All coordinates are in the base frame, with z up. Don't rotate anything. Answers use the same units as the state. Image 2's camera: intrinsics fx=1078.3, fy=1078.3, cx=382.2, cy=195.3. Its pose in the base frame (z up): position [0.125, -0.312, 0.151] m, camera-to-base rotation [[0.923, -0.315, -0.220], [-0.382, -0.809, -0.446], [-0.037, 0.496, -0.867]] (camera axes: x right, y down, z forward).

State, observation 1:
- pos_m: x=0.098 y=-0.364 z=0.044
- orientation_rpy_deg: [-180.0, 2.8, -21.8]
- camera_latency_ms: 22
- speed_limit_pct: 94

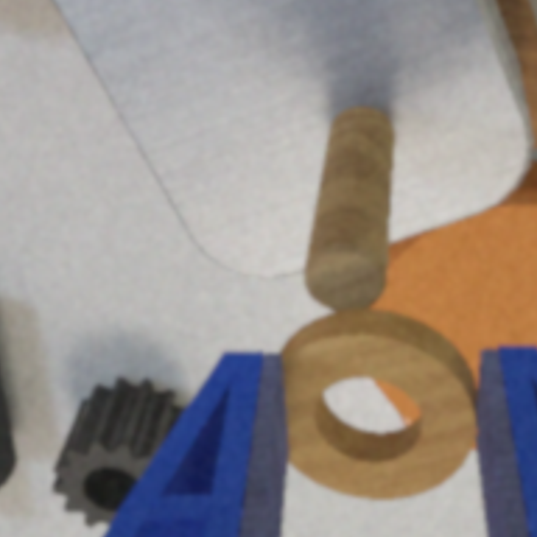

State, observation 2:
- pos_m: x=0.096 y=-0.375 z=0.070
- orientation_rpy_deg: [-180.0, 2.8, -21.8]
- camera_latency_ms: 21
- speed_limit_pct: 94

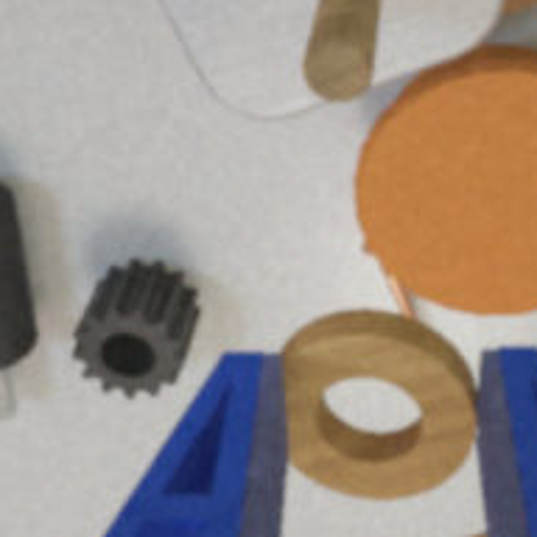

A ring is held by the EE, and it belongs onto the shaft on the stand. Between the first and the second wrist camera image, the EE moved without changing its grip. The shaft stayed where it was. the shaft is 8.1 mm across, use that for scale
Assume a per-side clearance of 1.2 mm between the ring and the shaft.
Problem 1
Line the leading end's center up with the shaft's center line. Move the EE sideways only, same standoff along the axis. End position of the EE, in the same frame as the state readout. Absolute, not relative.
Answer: x=0.100 y=-0.352 z=0.070
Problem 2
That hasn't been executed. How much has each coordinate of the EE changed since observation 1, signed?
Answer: x=-0.002 y=-0.011 z=0.026
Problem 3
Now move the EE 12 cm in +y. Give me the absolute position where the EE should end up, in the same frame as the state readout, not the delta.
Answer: x=0.096 y=-0.255 z=0.070
